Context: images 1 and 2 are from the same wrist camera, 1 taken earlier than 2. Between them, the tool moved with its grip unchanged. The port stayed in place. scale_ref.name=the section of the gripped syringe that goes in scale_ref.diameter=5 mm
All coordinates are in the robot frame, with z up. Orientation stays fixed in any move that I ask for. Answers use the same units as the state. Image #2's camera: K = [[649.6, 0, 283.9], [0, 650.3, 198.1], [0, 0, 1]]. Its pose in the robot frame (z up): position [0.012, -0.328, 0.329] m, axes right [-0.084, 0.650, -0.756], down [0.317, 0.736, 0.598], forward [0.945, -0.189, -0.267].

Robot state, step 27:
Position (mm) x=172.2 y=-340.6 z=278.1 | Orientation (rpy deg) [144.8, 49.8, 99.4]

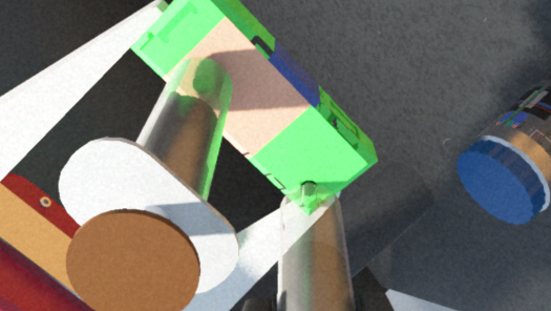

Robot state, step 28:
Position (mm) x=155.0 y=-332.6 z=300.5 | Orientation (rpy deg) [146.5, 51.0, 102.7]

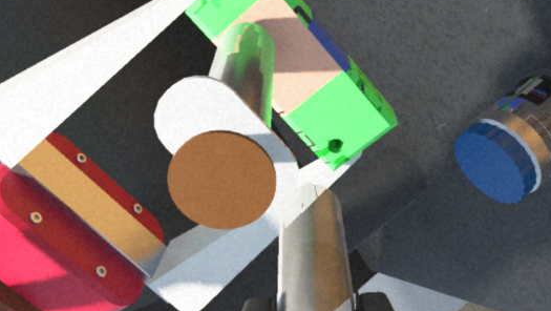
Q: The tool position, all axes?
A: x=155.0 y=-332.6 z=300.5
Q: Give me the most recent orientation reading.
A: [146.5, 51.0, 102.7]
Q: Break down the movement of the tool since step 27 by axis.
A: x=-17.2 y=8.0 z=22.4
